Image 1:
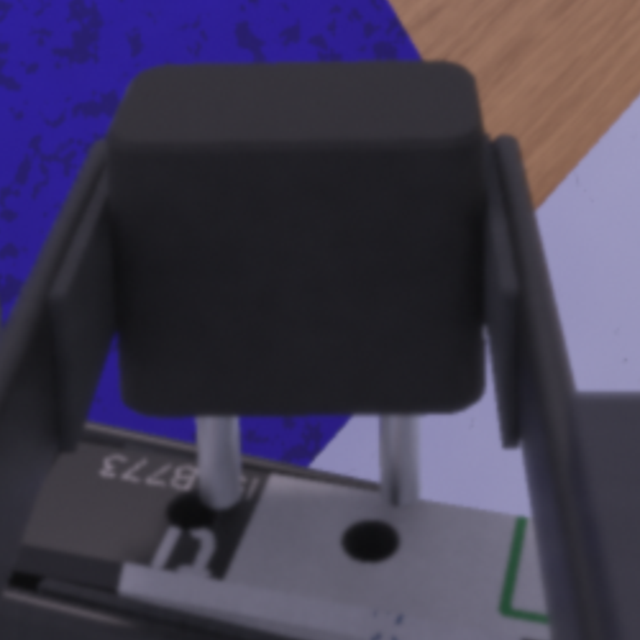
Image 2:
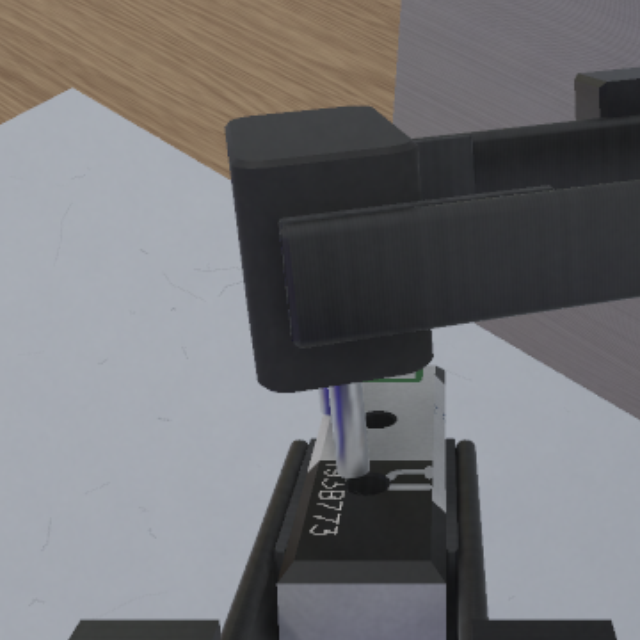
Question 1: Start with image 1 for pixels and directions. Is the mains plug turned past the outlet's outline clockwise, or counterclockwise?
counterclockwise

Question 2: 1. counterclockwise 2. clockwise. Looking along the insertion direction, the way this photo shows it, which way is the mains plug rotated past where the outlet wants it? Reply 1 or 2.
1

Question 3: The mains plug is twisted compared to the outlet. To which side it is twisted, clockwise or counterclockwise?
Counterclockwise

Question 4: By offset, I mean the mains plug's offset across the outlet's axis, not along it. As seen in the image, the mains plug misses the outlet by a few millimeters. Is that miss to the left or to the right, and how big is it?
To the right, 3.2 mm

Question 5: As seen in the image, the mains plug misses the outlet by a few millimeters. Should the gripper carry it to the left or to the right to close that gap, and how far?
To the left, 3.2 mm

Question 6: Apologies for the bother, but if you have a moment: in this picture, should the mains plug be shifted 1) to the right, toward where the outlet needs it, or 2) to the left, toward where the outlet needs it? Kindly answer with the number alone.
2

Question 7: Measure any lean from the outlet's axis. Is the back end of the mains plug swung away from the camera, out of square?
Yes

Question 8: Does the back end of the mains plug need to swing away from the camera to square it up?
No

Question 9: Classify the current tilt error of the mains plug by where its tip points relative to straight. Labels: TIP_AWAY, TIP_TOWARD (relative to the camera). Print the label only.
TIP_TOWARD

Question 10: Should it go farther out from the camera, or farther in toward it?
Farther in toward the camera, 3.3 mm.

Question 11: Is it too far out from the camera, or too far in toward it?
Too far out from the camera, 3.3 mm.

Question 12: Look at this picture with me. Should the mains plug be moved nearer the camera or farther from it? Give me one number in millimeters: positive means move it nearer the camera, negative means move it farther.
+3.3 mm
